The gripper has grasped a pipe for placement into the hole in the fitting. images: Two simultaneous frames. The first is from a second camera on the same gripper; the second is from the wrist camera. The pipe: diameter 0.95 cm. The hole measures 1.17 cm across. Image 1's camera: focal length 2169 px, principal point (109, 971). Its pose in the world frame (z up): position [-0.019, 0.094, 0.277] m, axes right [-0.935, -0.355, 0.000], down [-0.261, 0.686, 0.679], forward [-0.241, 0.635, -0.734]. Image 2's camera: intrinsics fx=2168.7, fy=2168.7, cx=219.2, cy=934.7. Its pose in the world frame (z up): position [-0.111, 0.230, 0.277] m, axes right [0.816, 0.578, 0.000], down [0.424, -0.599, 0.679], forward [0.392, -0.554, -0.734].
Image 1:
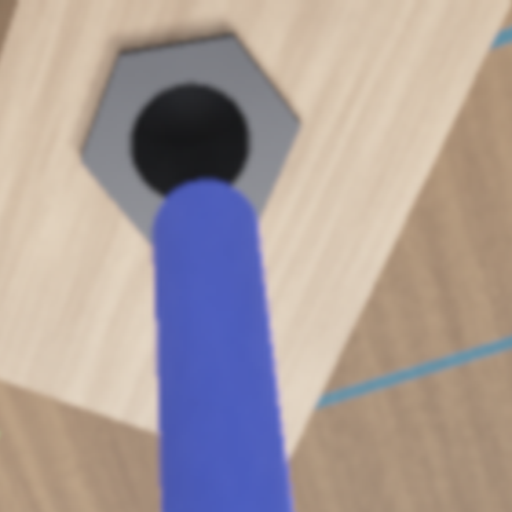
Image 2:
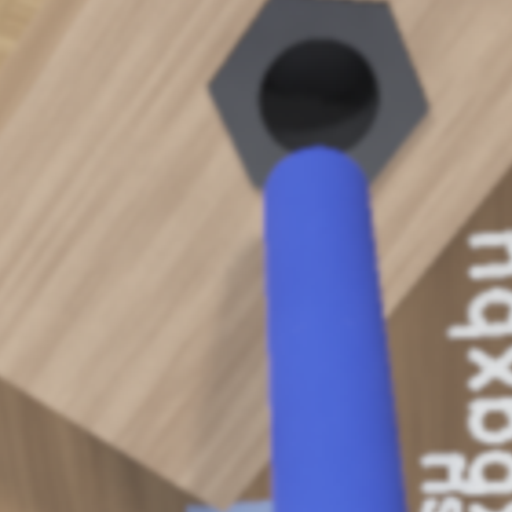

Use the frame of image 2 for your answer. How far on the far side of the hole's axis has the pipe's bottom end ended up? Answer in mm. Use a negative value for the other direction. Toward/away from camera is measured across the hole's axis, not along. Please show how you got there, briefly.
Image 2: tip at (316, 201), hole at (319, 99)
Image 1: tip at (205, 233), hole at (190, 144)
Let g be the gap along the axis, d the offset away from image 2's camera, and s the offset to the right in image 2
s ≈ -1.0 mm
In image 2 it looks 8.3 mm out along the axis: 0.37 g + 0.93 d + 0.01 s = 8.3
In image 1 it looks 7.5 mm out along the axis: 0.37 g - 0.89 d + 0.25 s = 7.5
Solving: g = 21.7 mm, d = 0.3 mm
Answer: 0.3
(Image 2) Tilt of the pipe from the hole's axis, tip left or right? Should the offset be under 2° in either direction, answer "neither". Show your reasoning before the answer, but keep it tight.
Tip at (316, 201)
30 mm back along its center line: (329, 366)
If it were straight, that would be at (329, 365)
The difference has a component of 0.3 px left
At about 12.79 px/mm, that's 0.3 / 12.79 = 0.0 mm
Its tail end leans asin(0.0 / 30) = 0° that way
Answer: neither
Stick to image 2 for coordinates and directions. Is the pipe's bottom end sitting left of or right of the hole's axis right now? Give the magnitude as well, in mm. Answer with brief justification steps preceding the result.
Tip at (316, 201), hole at (319, 99)
Gap along the axis ≈ 21.6 mm
Pushed straight in, it lands at (309, 104)
Its miss has a component of 10.0 px left
Scale that way ≈ 10.47 px/mm
Offset = 10.0 / 10.47 = 1.0 mm
Answer: 1.0 mm left
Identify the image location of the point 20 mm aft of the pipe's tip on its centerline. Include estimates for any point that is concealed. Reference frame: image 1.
(213, 338)
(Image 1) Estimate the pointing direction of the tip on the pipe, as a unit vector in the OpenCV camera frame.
[0.00, -0.68, 0.74]
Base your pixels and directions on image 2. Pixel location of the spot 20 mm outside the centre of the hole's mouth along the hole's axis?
(326, 188)
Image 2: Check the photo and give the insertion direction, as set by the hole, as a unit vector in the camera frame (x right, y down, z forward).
[0.00, -0.68, 0.73]
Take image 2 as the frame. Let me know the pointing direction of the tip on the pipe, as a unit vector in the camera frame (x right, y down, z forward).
[0.00, -0.68, 0.73]
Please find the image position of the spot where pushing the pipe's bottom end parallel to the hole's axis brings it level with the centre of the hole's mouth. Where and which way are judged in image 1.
(198, 137)
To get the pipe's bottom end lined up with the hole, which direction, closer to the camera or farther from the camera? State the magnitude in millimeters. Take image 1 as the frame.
0.6 mm farther
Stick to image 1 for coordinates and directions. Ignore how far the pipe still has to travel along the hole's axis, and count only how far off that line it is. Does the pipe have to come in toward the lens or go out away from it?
out
